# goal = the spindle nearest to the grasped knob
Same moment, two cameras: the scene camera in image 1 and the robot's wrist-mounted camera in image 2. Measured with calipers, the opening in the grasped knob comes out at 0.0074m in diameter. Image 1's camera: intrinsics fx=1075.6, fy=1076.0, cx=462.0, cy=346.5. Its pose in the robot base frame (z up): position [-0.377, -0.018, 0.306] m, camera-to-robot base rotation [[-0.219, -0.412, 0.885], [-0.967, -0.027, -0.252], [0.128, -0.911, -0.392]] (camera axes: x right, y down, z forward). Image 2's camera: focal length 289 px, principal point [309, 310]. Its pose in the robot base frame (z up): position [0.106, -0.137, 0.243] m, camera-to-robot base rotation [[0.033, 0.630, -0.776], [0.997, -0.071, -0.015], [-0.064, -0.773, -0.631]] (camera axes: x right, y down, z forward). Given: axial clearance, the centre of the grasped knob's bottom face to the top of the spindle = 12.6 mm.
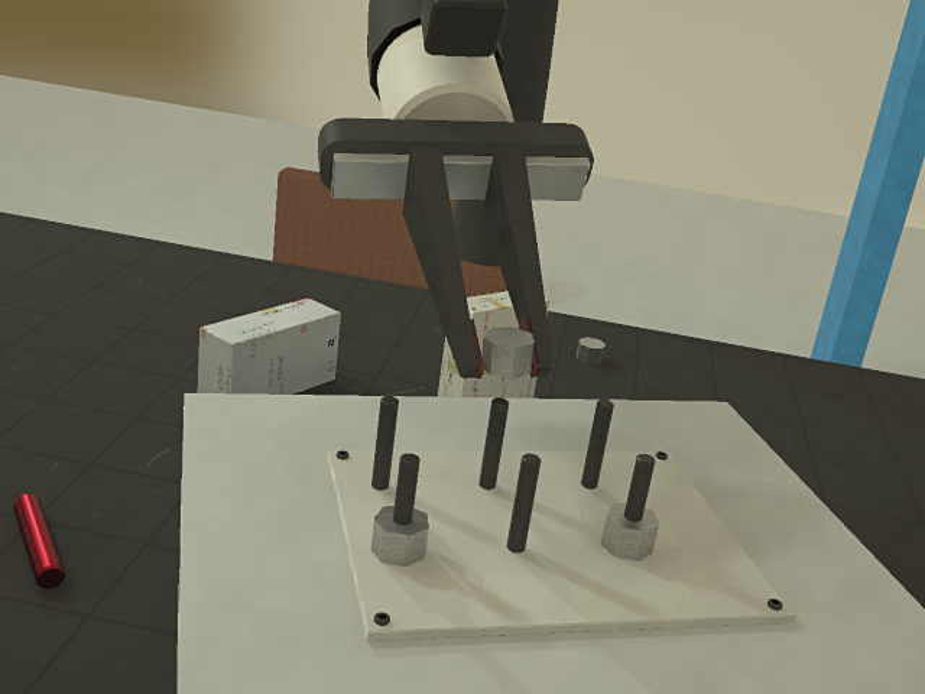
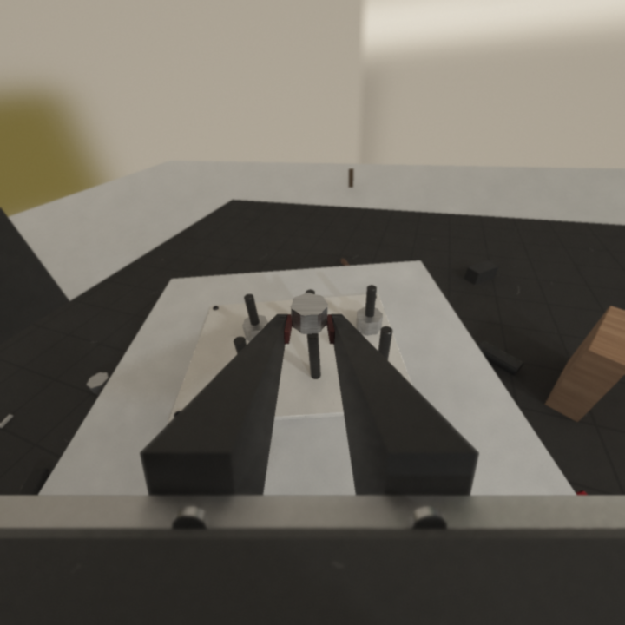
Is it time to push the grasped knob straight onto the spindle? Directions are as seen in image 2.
Not yet. Tilt the grasped knob's rear end 4° left, pivoting on its leading end. Shift the grasped knob 0.14 cm right and 0.34 cm farther from the camera. Then guide it straight on.
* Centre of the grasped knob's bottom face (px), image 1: [506, 368]
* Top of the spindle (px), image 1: [500, 401]
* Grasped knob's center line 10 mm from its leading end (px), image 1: [508, 344]
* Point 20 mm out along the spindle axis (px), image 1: [508, 354]
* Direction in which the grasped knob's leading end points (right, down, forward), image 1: [-0.07, 0.91, 0.41]
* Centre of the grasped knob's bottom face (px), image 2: [309, 322]
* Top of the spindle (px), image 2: [312, 334]
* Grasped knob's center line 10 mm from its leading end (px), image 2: [309, 308]
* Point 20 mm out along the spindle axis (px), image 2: [310, 308]
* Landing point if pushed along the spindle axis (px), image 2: [310, 338]
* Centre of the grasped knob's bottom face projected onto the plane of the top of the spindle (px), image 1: [501, 397]
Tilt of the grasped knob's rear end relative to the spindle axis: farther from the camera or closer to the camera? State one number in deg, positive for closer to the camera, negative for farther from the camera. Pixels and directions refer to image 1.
1
